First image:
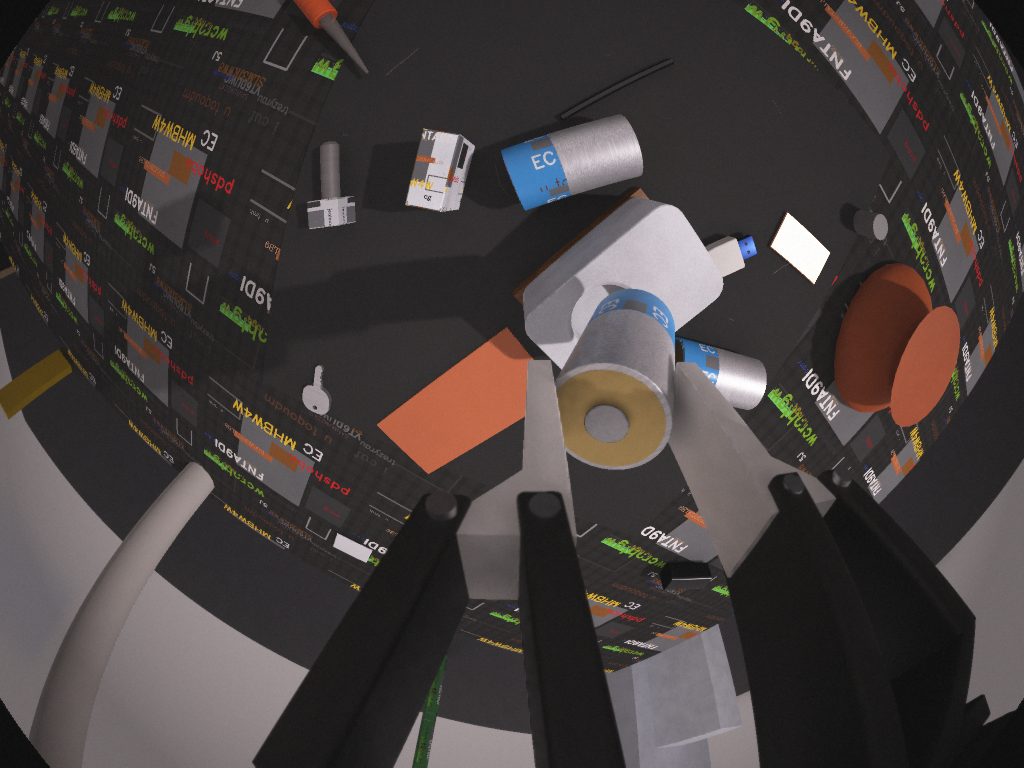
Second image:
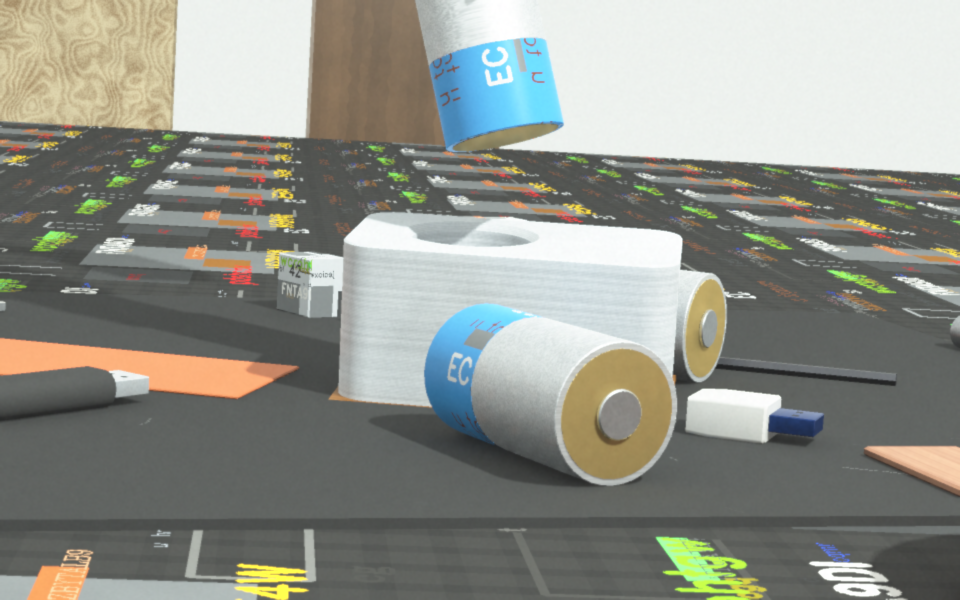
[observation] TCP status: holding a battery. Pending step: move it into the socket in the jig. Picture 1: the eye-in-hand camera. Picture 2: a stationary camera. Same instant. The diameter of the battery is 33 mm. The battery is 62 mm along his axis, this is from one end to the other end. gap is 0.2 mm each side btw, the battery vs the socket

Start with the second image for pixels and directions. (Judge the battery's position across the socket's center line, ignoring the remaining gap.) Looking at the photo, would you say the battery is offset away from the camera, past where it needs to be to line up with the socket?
Yes

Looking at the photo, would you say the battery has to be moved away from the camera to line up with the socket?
No

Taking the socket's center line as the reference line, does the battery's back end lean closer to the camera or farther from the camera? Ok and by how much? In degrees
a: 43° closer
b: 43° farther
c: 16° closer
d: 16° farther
d

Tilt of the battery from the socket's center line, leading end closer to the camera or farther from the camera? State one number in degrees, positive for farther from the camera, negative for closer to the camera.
-16

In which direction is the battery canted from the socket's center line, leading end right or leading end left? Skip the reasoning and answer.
Right

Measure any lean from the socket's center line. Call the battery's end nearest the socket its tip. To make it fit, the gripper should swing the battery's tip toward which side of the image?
Left

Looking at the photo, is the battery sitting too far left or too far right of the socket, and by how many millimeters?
Too far right, 7.9 mm
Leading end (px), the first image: (633, 329)
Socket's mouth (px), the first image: (607, 320)
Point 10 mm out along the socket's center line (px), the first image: (612, 329)
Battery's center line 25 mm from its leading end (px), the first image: (625, 357)
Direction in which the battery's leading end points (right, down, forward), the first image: [0.38, -0.50, 0.78]
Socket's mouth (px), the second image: (471, 233)
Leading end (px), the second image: (505, 138)
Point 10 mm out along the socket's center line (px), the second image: (473, 198)
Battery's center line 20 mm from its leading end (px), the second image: (490, 67)
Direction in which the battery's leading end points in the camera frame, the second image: [0.21, 0.98, -0.07]
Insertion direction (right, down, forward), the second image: [-0.05, 0.98, 0.21]
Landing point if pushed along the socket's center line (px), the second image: (500, 233)
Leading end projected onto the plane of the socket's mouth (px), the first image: (616, 305)

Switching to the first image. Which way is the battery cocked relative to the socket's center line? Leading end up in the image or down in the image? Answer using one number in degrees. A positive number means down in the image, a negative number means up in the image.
-1

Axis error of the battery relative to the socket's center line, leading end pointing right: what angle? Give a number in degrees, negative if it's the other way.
22
